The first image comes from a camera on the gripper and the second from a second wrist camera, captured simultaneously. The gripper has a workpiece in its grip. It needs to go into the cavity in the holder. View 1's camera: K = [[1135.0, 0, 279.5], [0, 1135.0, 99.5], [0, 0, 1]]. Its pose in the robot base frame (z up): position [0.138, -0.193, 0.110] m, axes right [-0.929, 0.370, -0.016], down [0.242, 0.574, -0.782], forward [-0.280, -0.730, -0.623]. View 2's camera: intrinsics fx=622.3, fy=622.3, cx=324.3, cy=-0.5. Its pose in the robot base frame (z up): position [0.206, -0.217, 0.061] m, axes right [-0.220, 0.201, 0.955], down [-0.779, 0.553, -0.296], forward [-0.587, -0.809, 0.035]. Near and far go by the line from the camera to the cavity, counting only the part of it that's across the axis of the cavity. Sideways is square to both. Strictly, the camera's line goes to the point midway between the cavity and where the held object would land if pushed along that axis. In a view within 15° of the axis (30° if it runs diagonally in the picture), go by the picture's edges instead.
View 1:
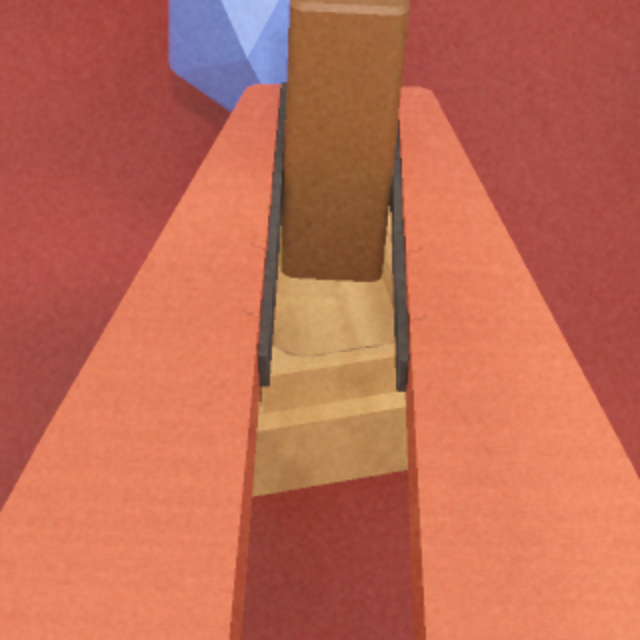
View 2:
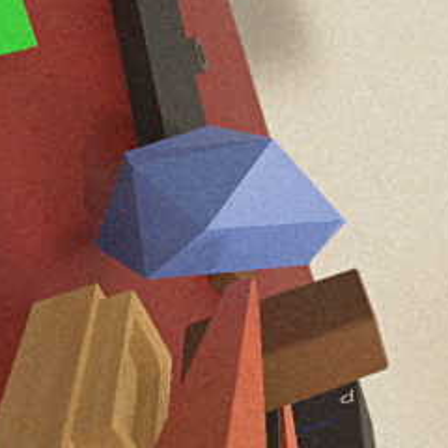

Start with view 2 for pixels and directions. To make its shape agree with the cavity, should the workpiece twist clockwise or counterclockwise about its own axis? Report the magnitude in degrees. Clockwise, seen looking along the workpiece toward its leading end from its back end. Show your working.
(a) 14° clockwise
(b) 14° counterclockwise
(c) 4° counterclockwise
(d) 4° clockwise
Across its leading end, its midline runs from (182, 354) to (199, 401)
Matched to the cavity, that would run from (182, 360) to (199, 395)
So it's rolled about 14° clockwise
Final answer: b
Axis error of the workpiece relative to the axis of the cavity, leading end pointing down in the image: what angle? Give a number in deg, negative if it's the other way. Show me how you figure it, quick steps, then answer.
Leading end at (191, 378)
30 mm back along its center line: (365, 317)
If it were straight, that would be at (366, 320)
The difference has a component of 3.5 px up in the image
At about 6.75 px/mm, that's 3.5 / 6.75 = 0.5 mm
Its back end leans asin(0.5 / 30) = 1° that way, so its leading end points down in the image
Final answer: 1
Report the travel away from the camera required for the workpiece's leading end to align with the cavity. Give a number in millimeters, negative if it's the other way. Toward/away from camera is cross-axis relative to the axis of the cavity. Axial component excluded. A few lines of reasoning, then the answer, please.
View 2: leading end at (191, 378), cavity at (147, 385)
View 1: leading end at (332, 234), cavity at (328, 275)
Let g be the gap along the axis, d the offset away from view 2's camera, and s the offset downward in view 2
s ≈ 1.0 mm
In view 2 it looks 6.8 mm out along the axis: 0.94 g + 0.35 d = 6.8
In view 1 it looks 0.3 mm across the axis (right is positive): 0.62 d + 0.78 s = 0.3
Solving: g = 7.5 mm, d = -0.8 mm
Final answer: 0.8
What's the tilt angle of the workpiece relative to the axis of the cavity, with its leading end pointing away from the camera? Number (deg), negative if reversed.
-5
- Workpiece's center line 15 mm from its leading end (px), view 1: (340, 116)
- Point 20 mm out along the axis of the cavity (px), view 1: (330, 135)
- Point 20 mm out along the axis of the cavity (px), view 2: (264, 347)
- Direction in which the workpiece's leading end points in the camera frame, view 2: [-0.95, 0.27, -0.11]
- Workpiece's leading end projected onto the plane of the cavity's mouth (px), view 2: (146, 392)
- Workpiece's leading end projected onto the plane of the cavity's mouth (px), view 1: (331, 283)
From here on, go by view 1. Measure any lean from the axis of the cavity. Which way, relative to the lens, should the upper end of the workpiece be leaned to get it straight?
Toward the lens
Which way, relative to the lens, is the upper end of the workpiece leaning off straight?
Away from the lens
